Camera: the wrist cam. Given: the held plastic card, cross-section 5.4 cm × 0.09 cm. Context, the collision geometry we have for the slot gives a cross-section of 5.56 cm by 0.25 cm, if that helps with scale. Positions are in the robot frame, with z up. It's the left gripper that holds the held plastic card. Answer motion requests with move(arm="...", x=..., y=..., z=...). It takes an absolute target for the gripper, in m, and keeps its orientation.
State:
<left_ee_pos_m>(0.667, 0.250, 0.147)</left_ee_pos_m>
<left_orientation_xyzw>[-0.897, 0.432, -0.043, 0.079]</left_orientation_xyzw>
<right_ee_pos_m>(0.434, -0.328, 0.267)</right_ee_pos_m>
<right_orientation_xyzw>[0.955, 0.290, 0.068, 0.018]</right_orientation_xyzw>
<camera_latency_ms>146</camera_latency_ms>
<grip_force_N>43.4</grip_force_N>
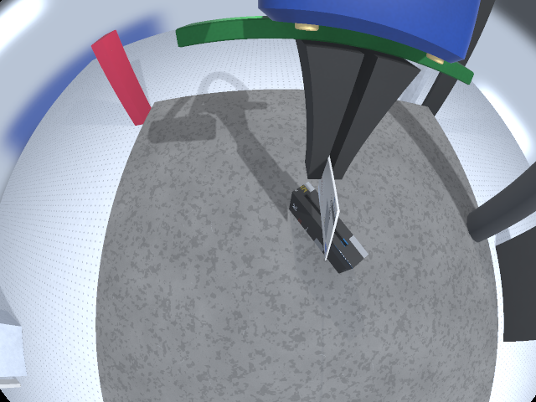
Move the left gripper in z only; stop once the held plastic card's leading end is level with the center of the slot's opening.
move(arm="left", x=0.667, y=0.250, z=0.135)
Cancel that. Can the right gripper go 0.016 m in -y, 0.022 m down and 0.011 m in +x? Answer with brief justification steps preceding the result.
Now at (0.434, -0.328, 0.267)
Move by (0.011, -0.016, -0.022)
x: 0.434 + 0.011 = 0.445
y: -0.328 - 0.016 = -0.344
z: 0.267 - 0.022 = 0.245
Answer: move(arm="right", x=0.445, y=-0.344, z=0.245)
